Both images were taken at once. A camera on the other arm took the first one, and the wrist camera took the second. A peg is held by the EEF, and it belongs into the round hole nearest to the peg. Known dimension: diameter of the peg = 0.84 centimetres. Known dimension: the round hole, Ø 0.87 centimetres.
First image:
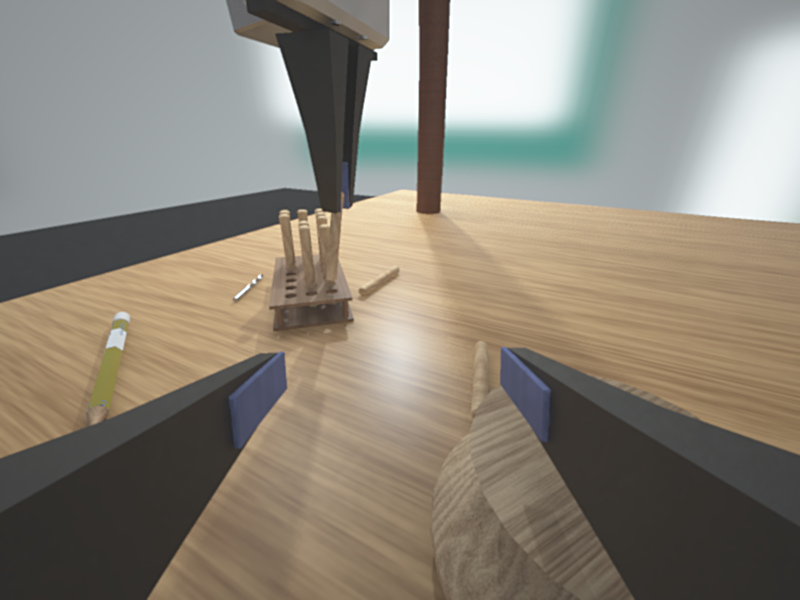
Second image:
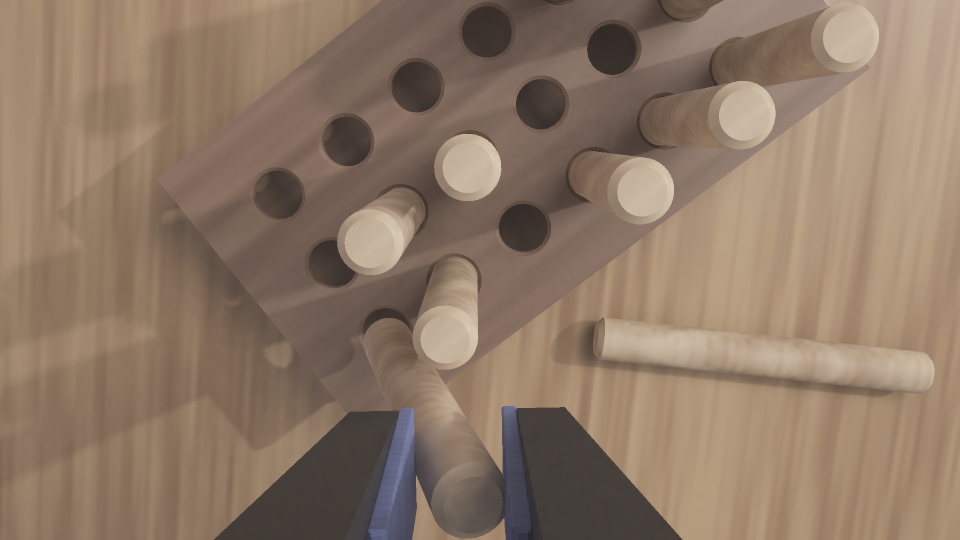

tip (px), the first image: (331, 280)
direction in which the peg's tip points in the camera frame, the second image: [-0.23, -0.18, 0.96]
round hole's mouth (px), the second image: (385, 332)

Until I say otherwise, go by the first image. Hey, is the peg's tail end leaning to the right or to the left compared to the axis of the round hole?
right

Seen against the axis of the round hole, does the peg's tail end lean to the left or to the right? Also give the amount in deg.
9° right
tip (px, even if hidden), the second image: (387, 340)
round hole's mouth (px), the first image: (331, 291)

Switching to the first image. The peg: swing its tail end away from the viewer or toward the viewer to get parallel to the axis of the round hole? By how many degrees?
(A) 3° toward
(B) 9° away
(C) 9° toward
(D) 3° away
C

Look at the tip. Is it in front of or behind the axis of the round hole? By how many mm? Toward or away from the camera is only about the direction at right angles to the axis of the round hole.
1.2 mm behind
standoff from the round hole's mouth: 8.8 mm
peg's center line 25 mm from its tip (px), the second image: (409, 383)
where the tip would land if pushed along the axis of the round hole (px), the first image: (332, 290)
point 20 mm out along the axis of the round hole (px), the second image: (373, 358)
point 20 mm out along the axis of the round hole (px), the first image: (329, 267)
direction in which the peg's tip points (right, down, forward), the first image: [-0.13, 0.96, 0.25]
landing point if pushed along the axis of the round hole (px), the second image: (391, 329)
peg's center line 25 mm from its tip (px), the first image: (333, 248)
